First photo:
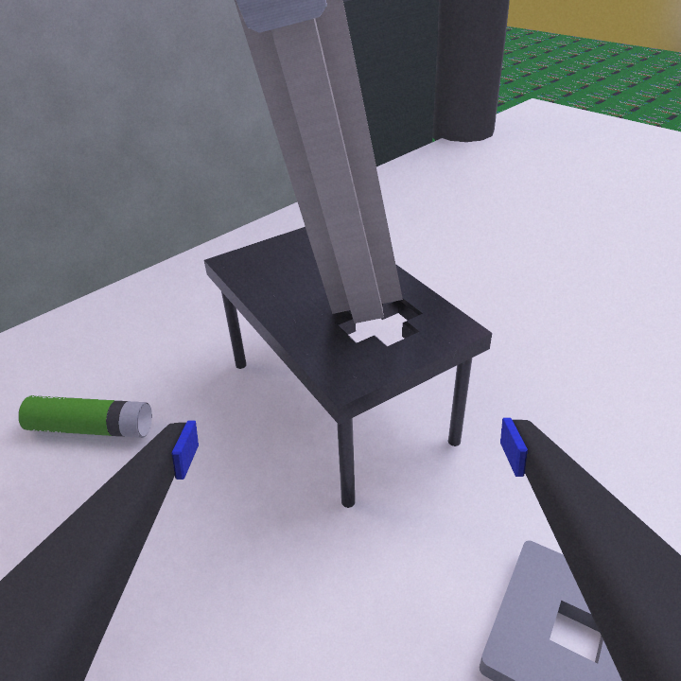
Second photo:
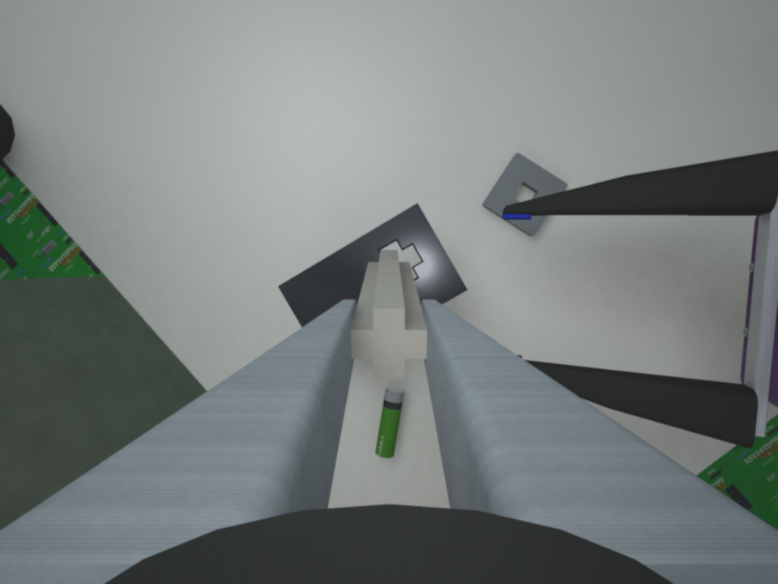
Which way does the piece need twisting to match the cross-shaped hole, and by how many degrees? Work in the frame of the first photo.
Counterclockwise, 31°

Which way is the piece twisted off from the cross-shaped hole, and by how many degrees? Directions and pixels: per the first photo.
Clockwise, 31°

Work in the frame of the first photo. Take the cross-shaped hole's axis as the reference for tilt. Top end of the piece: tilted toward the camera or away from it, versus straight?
Toward

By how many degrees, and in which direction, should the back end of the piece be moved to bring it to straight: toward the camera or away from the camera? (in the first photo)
5°, away from the camera

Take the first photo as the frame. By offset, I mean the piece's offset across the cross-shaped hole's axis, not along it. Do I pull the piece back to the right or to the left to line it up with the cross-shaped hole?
right

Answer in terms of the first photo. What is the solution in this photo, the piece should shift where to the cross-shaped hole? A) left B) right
B

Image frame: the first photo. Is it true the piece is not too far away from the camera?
No

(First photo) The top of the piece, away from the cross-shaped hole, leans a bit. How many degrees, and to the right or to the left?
11° to the left

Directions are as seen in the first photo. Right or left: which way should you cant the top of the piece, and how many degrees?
Right, 11 degrees
